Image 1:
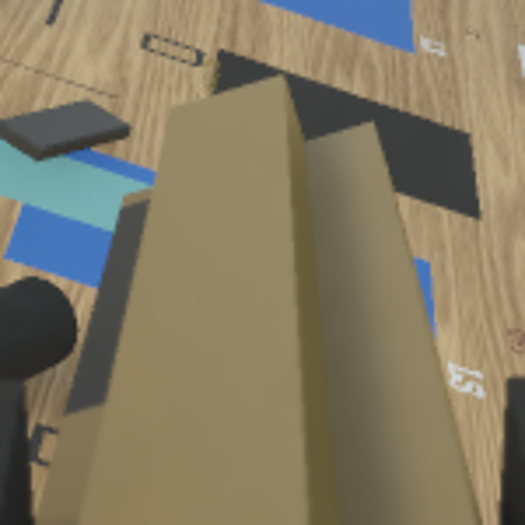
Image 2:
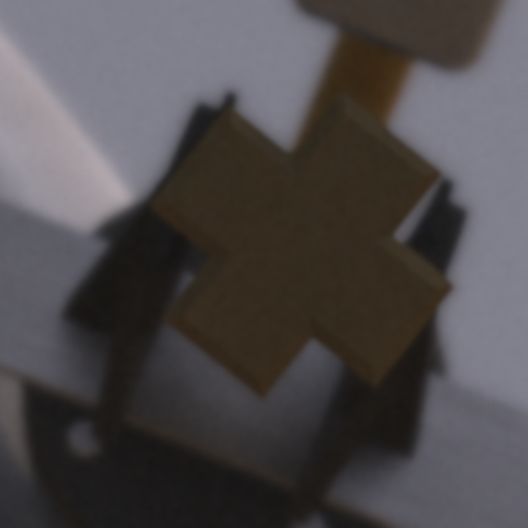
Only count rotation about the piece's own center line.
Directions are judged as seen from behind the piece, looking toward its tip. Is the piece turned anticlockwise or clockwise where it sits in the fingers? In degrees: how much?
Anticlockwise, 16.6°
